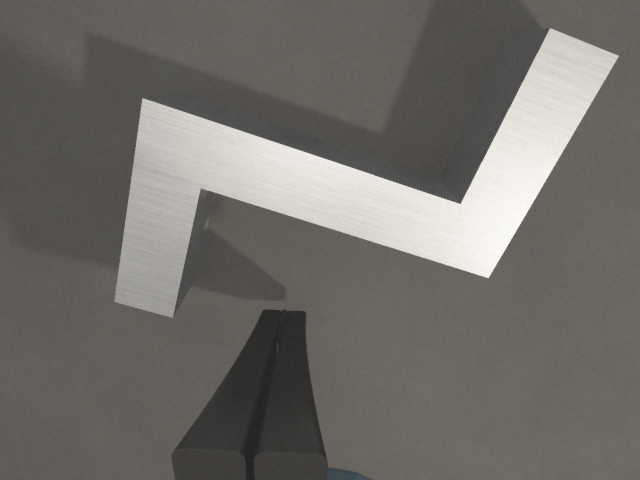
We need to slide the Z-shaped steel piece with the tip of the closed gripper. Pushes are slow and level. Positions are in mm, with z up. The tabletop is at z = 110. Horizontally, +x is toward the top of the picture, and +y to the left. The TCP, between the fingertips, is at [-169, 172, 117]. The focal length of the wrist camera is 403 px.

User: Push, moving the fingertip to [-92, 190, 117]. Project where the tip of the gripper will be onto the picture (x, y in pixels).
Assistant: [197, 49]

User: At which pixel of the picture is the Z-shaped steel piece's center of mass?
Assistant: [330, 183]

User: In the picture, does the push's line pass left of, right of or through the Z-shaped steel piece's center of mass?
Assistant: Left of it

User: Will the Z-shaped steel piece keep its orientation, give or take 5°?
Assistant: No.

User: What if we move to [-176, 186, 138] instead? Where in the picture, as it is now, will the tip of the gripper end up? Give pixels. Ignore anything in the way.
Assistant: [228, 378]
